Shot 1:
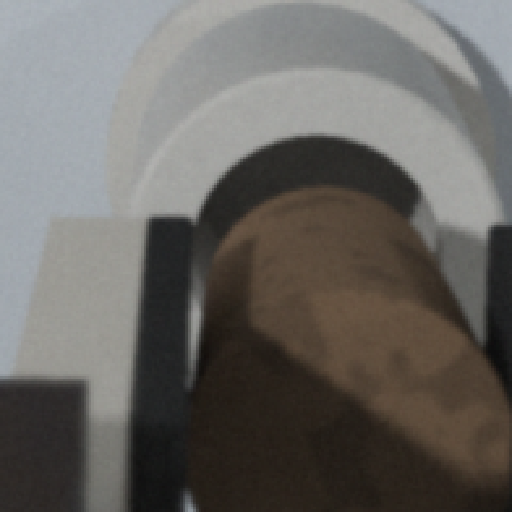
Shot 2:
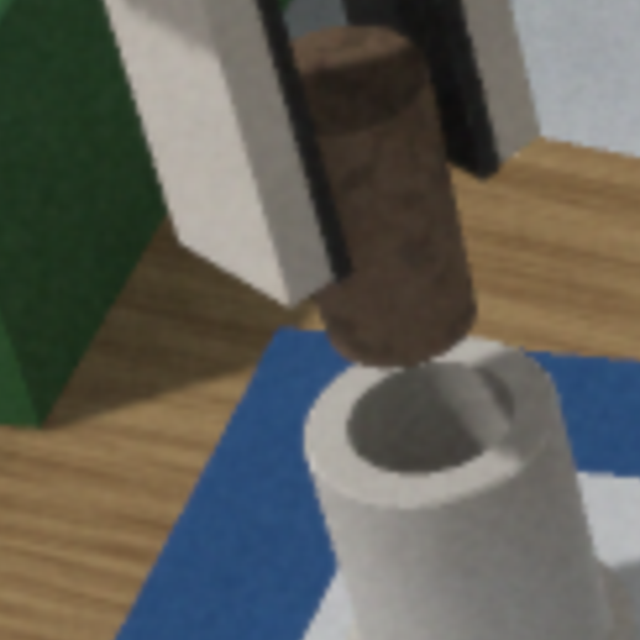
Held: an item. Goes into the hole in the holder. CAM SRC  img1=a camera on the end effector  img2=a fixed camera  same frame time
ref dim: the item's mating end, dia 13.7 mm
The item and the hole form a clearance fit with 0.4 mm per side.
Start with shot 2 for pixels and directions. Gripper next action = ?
It's lined up and straight, so guide it straight in.
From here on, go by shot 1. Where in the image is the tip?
[324, 305]
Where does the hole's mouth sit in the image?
[315, 260]
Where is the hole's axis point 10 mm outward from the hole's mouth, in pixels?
[323, 306]
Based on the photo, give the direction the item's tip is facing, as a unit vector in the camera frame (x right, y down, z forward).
[0.00, -0.09, 1.00]
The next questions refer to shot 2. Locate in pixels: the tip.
[402, 319]
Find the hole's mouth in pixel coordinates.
[430, 417]
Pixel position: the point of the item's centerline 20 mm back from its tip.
[351, 129]
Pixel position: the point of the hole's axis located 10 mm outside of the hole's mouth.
[406, 328]
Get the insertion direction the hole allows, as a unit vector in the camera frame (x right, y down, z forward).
[0.05, 0.66, 0.75]
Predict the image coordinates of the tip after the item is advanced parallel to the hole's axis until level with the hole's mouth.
[428, 416]
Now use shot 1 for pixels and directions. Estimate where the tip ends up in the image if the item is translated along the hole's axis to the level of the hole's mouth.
[316, 255]
